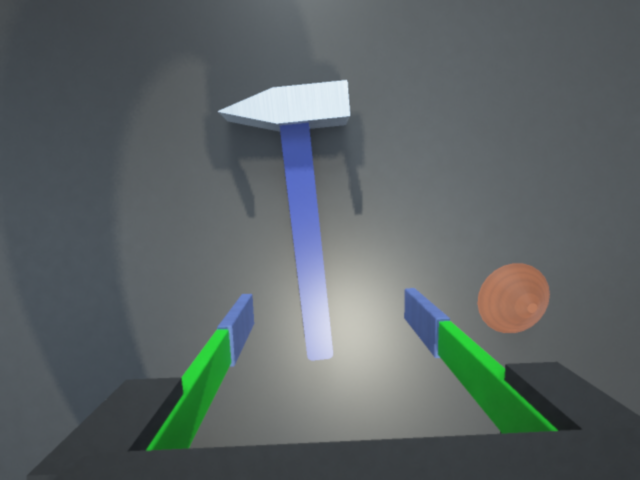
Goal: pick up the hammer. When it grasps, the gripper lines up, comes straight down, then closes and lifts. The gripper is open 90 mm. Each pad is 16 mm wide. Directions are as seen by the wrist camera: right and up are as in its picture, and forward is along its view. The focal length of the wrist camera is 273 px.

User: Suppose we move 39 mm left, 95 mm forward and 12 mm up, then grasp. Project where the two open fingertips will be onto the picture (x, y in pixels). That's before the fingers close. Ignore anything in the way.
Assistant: (236, 270) and (332, 267)

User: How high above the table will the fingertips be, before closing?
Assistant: 11 mm

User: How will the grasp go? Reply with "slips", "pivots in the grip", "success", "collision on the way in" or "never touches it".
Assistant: pivots in the grip
